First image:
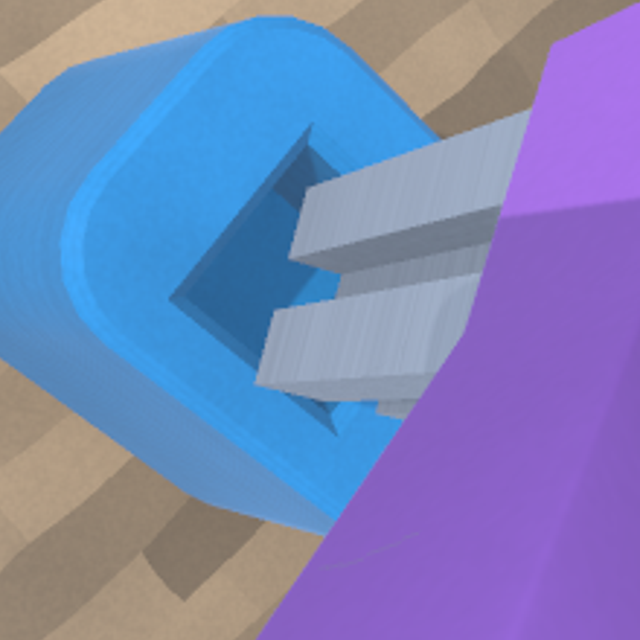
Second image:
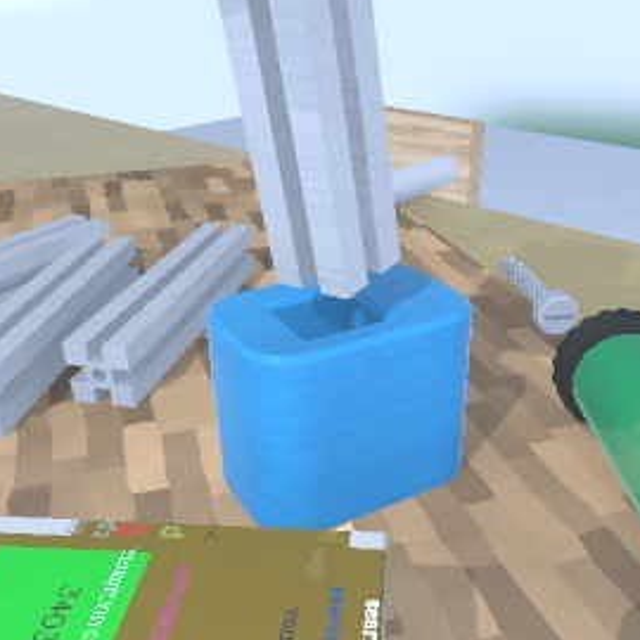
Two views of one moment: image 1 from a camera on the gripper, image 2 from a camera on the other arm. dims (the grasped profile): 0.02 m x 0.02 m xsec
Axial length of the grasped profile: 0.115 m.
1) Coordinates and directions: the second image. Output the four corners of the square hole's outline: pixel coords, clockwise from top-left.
(267, 303), (344, 286), (389, 316), (308, 337)
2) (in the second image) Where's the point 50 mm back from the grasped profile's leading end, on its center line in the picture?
(300, 32)
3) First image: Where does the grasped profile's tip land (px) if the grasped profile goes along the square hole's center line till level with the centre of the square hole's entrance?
(328, 308)
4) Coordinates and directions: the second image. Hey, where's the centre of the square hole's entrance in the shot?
(327, 309)
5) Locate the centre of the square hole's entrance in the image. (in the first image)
(326, 280)
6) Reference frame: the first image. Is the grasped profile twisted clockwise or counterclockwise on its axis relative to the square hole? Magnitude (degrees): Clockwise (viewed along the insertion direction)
Counterclockwise, 22.7°
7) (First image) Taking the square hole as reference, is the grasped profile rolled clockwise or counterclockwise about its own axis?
Counterclockwise
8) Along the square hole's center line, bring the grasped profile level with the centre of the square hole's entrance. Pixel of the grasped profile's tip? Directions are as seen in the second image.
(339, 311)
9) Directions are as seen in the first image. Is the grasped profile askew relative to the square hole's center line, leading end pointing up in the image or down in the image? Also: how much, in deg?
Down, 4.8°
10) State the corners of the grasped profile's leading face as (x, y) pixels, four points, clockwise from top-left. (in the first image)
(307, 188), (484, 244), (441, 429), (254, 384)
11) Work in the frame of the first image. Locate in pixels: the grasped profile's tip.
(375, 310)
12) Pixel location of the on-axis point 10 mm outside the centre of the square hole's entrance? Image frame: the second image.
(326, 269)
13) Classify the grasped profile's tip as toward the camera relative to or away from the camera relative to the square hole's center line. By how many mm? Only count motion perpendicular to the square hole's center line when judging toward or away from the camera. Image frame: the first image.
Away, 0.4 mm
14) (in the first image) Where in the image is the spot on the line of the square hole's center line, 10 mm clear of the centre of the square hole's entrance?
(374, 281)
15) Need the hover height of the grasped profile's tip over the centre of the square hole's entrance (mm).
9.8 mm
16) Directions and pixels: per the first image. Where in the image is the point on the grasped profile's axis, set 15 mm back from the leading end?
(438, 300)
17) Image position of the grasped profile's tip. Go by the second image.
(339, 271)
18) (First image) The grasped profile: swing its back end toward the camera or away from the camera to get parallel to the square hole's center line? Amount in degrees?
Away, 7.3°
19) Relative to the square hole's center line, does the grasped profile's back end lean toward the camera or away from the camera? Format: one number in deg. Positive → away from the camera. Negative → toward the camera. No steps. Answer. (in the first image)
-7.3
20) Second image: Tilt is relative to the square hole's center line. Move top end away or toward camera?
away
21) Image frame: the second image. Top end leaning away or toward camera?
toward
